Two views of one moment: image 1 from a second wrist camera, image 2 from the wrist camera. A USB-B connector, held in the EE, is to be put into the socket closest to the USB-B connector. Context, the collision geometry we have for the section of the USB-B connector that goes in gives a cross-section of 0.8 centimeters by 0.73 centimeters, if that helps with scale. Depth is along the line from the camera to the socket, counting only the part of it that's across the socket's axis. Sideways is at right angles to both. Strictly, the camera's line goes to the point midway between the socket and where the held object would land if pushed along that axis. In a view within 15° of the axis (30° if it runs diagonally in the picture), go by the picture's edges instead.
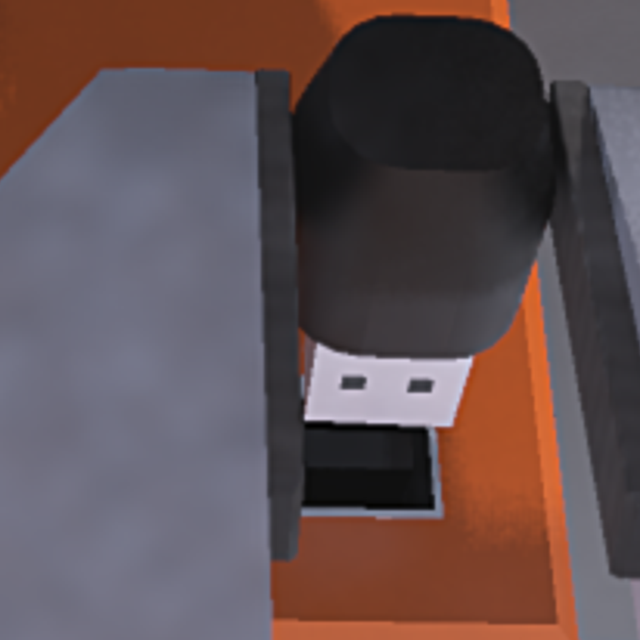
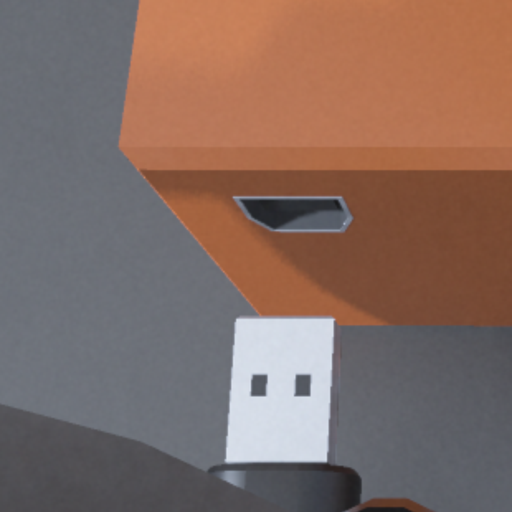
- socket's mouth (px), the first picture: (360, 445)
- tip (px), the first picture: (375, 362)
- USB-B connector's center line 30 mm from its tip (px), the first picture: (435, 93)
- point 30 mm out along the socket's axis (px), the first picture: (425, 252)
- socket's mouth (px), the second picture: (298, 214)
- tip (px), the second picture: (293, 325)
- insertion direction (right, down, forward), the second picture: [0.02, -0.93, 0.37]
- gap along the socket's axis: 9 mm
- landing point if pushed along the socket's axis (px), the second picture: (302, 221)
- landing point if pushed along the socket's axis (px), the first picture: (358, 414)

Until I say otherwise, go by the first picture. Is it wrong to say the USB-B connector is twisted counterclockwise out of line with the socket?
Yes

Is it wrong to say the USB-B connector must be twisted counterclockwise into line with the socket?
No

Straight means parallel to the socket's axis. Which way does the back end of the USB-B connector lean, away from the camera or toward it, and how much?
Away from the camera, 3 degrees.

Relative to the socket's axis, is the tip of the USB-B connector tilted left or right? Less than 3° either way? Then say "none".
none

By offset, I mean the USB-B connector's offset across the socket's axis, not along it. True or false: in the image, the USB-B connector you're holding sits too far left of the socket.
True

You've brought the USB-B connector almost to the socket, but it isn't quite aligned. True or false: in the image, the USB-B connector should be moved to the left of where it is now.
False

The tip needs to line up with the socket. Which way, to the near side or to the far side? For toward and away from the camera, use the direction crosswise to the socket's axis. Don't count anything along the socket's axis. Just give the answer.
near side

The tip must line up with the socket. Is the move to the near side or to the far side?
near side

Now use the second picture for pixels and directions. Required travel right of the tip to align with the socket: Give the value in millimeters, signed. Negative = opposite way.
0

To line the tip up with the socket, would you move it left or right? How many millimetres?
0 mm

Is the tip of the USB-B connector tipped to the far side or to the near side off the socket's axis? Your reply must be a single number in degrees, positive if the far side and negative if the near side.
-4
